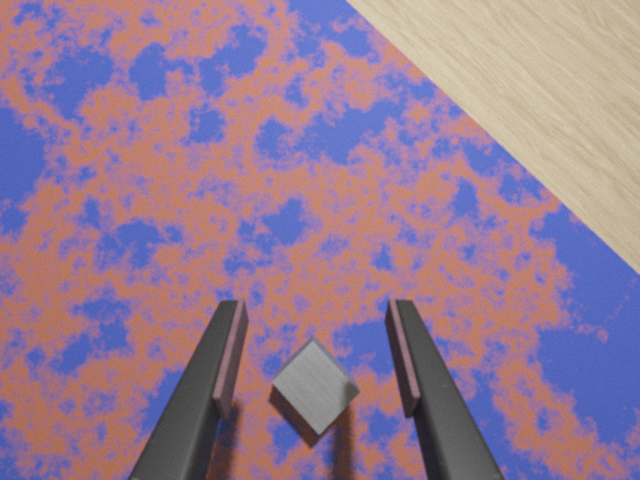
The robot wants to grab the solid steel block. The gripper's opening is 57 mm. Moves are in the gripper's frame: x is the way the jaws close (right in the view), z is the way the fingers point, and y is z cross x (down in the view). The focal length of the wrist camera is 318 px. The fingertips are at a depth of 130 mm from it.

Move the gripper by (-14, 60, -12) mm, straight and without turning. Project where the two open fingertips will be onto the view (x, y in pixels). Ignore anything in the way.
(229, 411) and (345, 410)

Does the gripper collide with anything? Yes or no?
No

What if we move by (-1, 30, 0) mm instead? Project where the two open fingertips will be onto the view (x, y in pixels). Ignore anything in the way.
(252, 353) and (374, 352)

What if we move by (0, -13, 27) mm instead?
(254, 244) and (379, 244)
